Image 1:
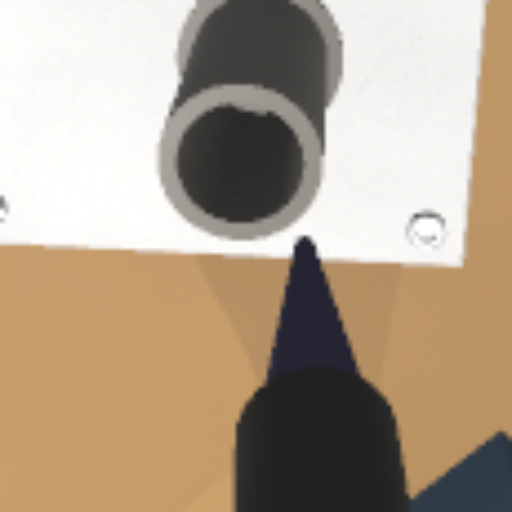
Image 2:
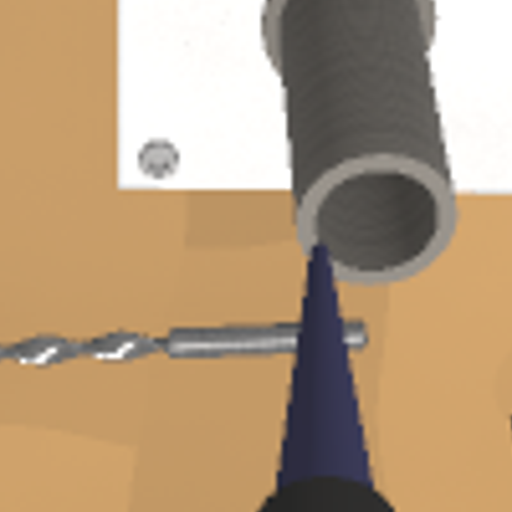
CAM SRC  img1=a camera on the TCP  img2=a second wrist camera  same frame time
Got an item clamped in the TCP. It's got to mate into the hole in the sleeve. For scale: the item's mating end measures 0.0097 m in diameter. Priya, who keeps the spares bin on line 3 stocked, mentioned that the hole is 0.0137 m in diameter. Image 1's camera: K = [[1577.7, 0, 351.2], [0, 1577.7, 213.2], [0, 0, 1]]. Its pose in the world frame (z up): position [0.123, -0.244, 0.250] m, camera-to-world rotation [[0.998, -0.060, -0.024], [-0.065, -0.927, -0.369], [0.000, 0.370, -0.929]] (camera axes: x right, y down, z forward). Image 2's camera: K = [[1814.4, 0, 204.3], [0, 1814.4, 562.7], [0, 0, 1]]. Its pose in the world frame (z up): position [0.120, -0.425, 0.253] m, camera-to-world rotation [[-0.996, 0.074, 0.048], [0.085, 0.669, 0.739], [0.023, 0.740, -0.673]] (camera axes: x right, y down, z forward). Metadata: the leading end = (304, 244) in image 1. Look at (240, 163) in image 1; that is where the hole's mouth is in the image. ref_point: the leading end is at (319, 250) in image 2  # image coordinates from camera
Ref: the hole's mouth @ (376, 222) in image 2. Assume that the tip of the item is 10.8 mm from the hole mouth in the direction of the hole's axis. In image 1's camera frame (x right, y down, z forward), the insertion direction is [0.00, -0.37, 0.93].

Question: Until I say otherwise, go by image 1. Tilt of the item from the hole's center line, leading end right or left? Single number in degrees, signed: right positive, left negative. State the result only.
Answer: -3.0
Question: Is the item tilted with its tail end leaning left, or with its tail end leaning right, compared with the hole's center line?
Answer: Right
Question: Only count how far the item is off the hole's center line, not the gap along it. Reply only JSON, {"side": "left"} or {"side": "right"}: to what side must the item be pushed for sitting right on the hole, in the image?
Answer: {"side": "left"}
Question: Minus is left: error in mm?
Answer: 7.7 mm
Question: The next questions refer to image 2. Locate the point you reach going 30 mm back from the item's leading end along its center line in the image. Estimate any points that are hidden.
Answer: (323, 452)
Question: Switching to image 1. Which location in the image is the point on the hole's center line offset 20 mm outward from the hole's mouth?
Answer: (226, 235)
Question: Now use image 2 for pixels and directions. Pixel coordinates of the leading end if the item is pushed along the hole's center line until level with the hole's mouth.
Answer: (313, 187)
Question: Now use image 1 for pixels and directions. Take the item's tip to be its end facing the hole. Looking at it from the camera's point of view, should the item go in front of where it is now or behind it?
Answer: front
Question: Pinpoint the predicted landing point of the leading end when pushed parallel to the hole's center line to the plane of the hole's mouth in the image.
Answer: (307, 205)
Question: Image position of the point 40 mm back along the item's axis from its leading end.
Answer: (317, 442)
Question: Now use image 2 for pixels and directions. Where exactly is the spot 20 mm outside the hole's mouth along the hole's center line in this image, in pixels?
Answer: (393, 341)
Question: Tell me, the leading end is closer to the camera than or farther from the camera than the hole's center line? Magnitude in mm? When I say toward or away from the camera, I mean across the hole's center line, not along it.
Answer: Closer, 5.7 mm
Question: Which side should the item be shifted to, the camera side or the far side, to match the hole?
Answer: The far side, 5.7 mm.
